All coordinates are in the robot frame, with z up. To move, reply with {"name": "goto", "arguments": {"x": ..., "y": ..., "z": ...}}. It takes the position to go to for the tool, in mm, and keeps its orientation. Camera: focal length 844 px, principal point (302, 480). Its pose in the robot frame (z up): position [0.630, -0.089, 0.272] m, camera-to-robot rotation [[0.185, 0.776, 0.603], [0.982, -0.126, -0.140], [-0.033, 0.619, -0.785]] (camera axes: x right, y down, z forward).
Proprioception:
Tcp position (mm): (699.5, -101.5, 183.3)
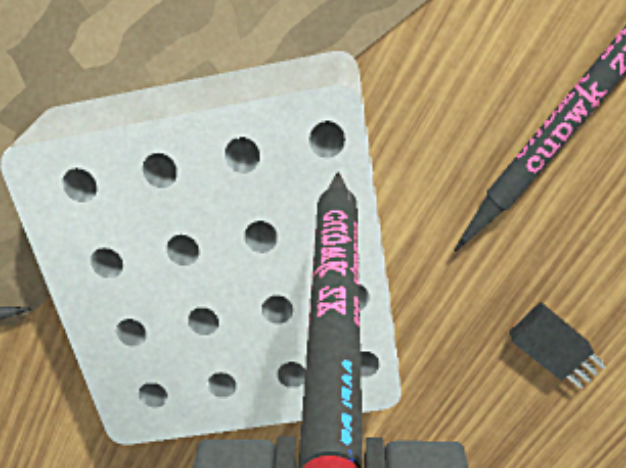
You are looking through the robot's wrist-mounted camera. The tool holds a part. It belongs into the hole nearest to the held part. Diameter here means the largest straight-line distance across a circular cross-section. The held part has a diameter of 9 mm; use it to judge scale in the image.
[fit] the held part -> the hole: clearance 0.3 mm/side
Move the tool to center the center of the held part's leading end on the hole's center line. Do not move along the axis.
{"name": "goto", "arguments": {"x": 698.4, "y": -104.2, "z": 183.3}}

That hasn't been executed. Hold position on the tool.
{"name": "goto", "arguments": {"x": 699.5, "y": -101.5, "z": 183.3}}
